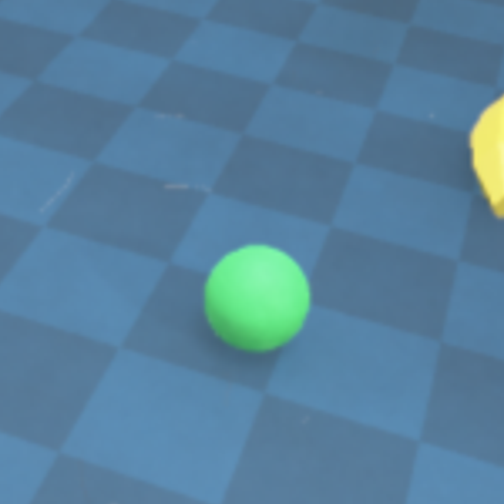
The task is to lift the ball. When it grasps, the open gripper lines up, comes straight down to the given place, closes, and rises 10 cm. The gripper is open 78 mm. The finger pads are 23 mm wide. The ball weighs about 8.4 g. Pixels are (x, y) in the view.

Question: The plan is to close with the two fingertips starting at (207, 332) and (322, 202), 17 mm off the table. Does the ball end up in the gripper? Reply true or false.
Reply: true
